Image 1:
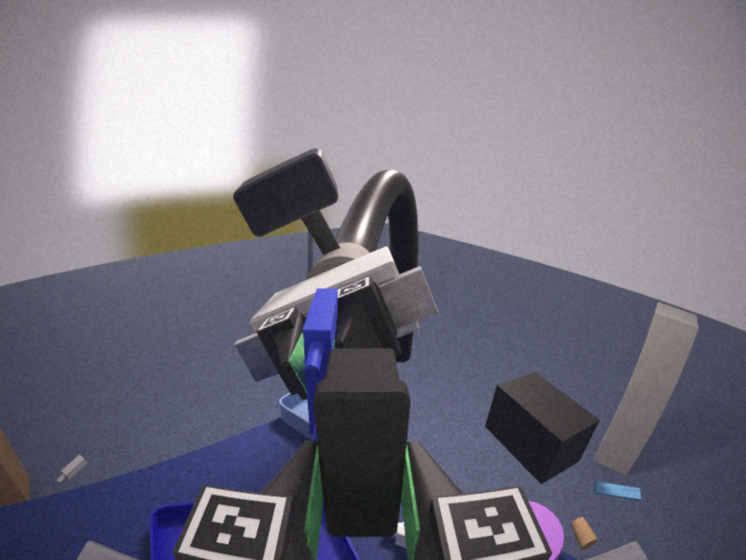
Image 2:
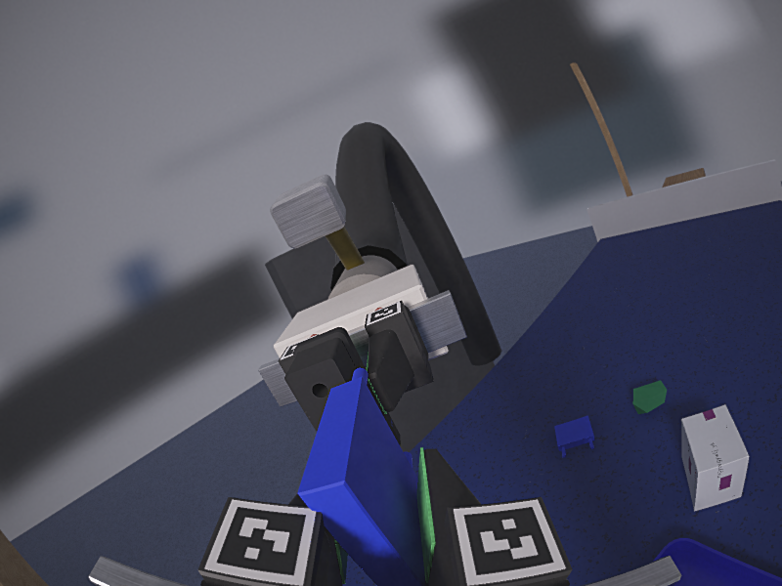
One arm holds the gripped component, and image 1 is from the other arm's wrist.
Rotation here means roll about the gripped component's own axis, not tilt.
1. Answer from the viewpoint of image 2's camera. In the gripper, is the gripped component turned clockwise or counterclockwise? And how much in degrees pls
counterclockwise, 25 degrees
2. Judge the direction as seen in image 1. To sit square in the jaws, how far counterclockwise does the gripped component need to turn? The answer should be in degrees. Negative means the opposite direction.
25
